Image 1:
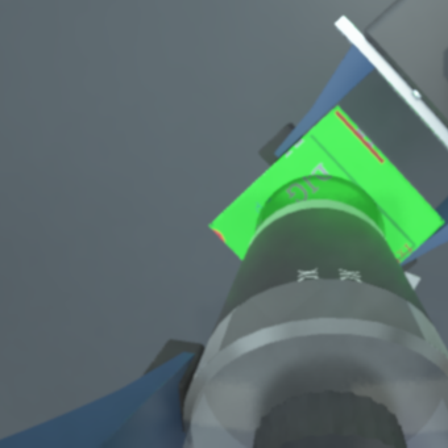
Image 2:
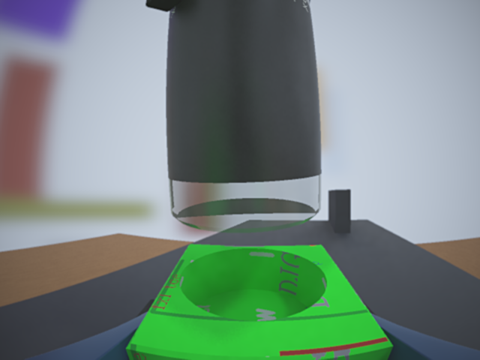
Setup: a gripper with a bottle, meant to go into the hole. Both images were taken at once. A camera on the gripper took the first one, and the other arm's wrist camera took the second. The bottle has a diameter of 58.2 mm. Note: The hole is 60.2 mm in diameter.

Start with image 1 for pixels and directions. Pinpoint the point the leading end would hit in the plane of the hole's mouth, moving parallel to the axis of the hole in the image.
(319, 249)

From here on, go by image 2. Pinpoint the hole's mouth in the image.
(253, 275)

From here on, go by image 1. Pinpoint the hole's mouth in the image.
(320, 238)

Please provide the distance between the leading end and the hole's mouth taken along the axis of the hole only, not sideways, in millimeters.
26.8 mm

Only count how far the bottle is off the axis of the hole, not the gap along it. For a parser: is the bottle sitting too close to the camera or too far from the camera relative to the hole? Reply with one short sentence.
It is too far from the camera.

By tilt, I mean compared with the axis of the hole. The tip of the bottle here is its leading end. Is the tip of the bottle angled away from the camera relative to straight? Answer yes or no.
no

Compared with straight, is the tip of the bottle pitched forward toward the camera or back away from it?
The tip is pitched forward toward the camera.

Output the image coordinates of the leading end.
(318, 268)

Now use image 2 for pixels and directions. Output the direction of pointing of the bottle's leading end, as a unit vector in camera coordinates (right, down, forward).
[0.03, 0.99, 0.11]

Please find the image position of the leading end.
(246, 210)

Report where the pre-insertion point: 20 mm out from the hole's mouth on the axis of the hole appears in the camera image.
(254, 230)

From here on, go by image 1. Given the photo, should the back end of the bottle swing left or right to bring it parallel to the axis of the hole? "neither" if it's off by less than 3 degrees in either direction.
neither

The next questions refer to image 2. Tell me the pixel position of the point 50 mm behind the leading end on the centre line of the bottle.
(242, 83)

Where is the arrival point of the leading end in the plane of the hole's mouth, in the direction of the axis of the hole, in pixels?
(245, 271)

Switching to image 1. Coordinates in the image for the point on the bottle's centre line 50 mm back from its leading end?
(322, 329)

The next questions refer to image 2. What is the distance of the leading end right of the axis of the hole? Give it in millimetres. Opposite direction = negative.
-3.3

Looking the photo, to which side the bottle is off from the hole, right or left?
Left
